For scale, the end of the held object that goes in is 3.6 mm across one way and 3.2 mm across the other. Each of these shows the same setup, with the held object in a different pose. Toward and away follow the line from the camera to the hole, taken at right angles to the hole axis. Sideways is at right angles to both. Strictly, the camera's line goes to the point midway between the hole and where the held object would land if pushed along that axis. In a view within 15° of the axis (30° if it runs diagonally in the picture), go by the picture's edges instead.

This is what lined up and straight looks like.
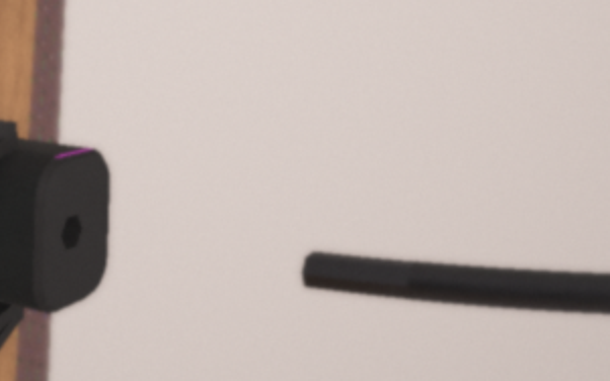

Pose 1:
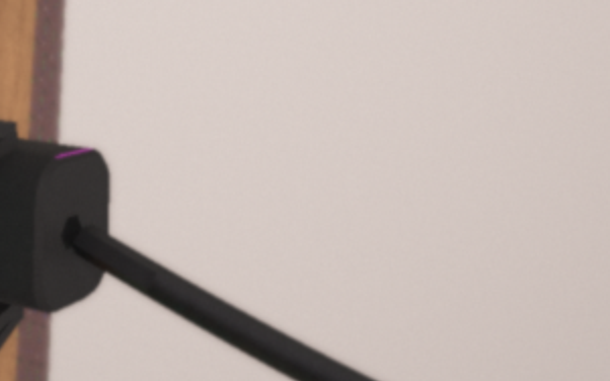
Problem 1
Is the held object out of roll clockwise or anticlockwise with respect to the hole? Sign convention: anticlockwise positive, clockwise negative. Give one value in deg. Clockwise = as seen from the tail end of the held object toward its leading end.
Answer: +5

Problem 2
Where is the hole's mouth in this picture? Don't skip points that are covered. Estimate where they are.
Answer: (71, 232)

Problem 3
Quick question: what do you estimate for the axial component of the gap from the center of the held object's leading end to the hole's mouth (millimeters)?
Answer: 0.6

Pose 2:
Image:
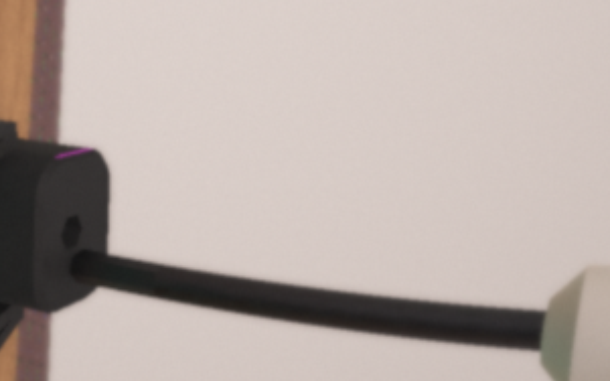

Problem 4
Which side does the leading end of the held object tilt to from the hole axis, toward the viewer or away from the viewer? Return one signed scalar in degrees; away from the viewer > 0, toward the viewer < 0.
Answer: +2

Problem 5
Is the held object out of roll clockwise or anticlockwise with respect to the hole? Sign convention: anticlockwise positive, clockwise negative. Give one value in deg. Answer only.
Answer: +13

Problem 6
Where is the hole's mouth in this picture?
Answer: (71, 232)

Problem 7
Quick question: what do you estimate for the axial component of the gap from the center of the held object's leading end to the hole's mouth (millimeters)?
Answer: 0.7

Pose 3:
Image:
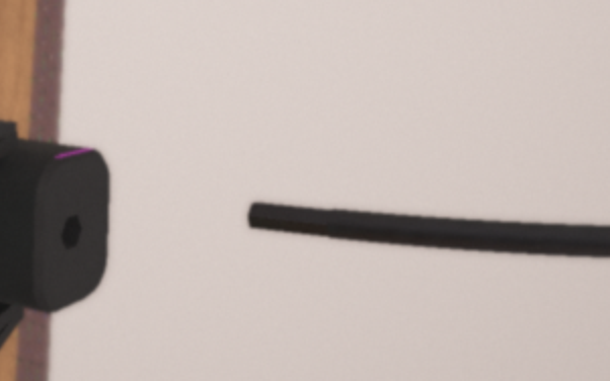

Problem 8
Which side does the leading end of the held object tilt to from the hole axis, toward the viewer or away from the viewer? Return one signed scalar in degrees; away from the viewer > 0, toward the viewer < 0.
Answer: 0

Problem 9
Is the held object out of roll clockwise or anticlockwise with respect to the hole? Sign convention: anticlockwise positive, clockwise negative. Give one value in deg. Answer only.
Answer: -7

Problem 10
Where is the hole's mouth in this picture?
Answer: (71, 232)

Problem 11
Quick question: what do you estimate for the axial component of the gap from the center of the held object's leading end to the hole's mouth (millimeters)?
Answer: 10.4

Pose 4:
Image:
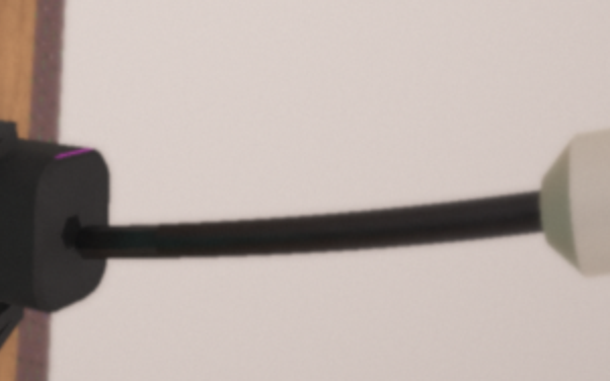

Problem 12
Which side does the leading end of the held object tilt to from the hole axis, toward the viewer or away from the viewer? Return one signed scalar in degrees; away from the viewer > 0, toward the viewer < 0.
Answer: +7

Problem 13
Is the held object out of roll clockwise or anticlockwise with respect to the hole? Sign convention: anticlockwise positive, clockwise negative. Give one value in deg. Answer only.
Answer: +11

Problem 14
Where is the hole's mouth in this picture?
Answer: (71, 232)

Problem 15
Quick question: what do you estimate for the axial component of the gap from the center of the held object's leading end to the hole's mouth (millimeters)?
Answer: 0.8

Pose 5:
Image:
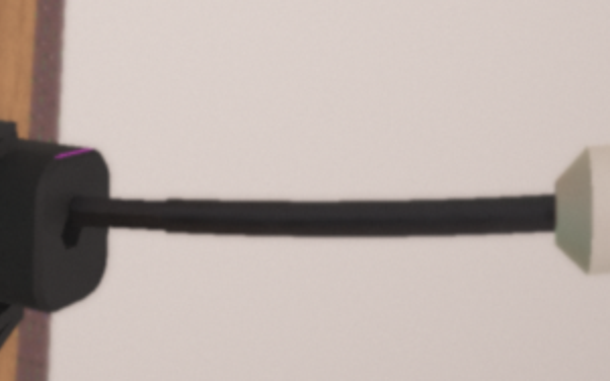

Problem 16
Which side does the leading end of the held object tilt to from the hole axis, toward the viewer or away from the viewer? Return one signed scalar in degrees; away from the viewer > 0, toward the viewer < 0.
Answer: -7

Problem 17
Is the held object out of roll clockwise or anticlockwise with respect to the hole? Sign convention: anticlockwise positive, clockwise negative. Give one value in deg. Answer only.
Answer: -12

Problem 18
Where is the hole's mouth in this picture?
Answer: (71, 232)

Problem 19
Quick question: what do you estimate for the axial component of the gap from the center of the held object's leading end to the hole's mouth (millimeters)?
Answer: 0.4
